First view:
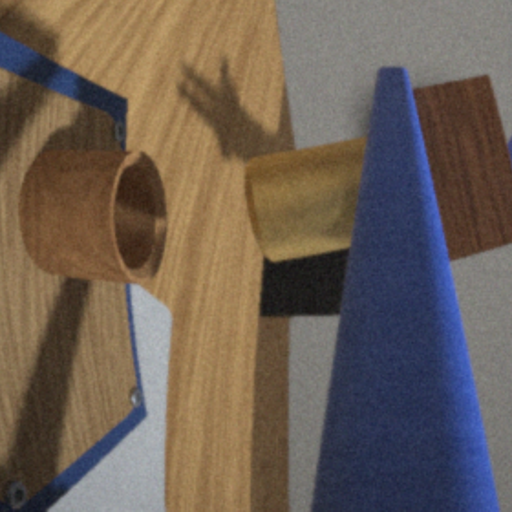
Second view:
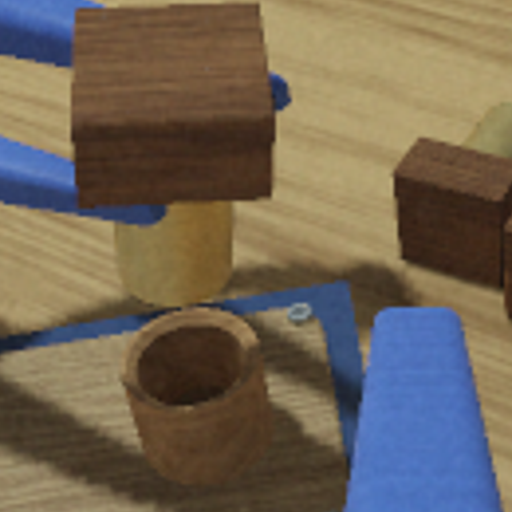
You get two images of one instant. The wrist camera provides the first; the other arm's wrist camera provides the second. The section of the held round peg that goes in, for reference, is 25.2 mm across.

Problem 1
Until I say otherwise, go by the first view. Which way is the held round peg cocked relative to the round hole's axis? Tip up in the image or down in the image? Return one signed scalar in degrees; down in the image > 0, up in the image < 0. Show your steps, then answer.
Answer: Tip at (254, 210)
50 mm back along its center line: (457, 169)
If it were straight, that would be at (465, 199)
The difference has a component of 31.3 px up in the image
At about 4.08 px/mm, that's 31.3 / 4.08 = 7.7 mm
Its rear end leans asin(7.7 / 50) = 9° that way, so its tip points down in the image
So: 9

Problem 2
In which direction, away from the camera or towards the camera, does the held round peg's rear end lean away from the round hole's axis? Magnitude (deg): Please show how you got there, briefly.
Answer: If it were straight, the held round peg would be seen about 78° from end-on
It's seen about 82° from end-on
Its rear end leans 82 - 78 = 4° away from the camera, so its tip points towards the camera
So: away, 4 degrees

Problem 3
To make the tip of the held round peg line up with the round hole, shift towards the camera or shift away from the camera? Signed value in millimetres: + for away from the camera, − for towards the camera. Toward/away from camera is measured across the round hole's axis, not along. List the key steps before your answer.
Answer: The first view: tip at (254, 210), round hole at (142, 217)
The second view: tip at (175, 270), round hole at (188, 357)
Let g be the gap along the axis, d the offset away from the first view's camera, and s the offset downward in the first view
s ≈ -1.9 mm
In the first view it looks 26.6 mm out along the axis: 0.9 g + 0.43 d = 26.6
In the second view it looks 19.0 mm out along the axis: 0.71 g - 0.7 d + 0.11 s = 19.0
Solving: g = 28.7 mm, d = 1.7 mm
So: -1.7
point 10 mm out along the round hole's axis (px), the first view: (179, 218)
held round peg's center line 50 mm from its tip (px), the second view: (170, 87)
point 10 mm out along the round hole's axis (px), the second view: (181, 327)
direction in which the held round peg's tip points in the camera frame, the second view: [-0.09, 0.68, 0.73]
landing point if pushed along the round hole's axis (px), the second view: (197, 361)
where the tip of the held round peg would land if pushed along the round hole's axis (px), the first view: (144, 209)
